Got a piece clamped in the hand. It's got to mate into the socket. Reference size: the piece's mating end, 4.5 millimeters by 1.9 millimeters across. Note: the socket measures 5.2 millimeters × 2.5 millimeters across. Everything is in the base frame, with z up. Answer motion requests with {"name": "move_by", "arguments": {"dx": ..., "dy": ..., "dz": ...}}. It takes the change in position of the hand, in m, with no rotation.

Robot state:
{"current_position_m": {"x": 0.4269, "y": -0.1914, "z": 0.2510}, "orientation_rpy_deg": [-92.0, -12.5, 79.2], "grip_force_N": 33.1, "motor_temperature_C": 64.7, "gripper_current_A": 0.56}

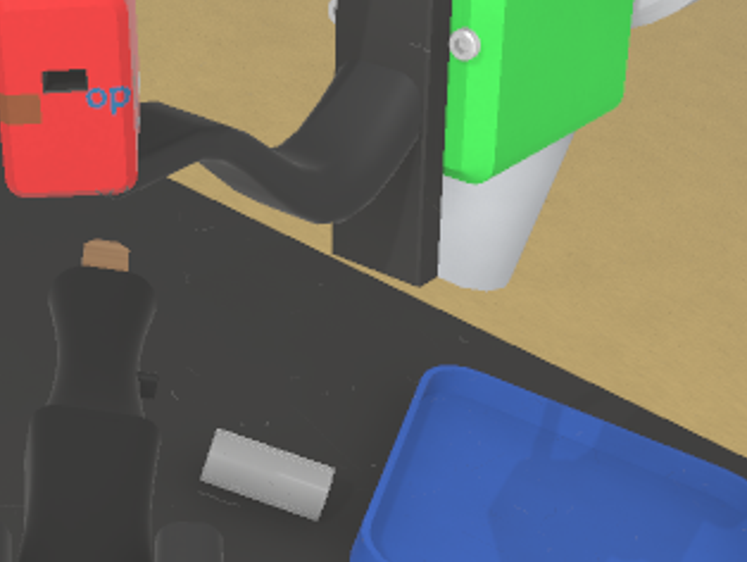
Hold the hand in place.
{"name": "move_by", "arguments": {"dx": 0.0000, "dy": 0.0000, "dz": 0.0000}}
